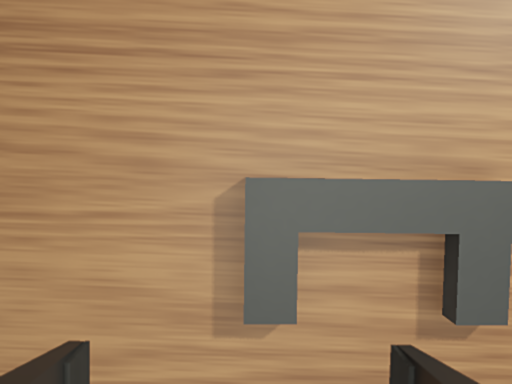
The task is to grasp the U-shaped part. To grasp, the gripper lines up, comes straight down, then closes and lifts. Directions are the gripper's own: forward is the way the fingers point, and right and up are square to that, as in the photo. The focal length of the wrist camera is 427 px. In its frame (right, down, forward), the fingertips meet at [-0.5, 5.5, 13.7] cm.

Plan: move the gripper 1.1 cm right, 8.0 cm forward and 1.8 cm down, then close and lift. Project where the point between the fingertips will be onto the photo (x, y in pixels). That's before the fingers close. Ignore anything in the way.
[263, 328]

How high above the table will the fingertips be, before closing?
1.9 cm

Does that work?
No.

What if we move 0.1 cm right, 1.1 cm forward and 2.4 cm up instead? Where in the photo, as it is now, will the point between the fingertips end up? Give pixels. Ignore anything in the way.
[245, 282]
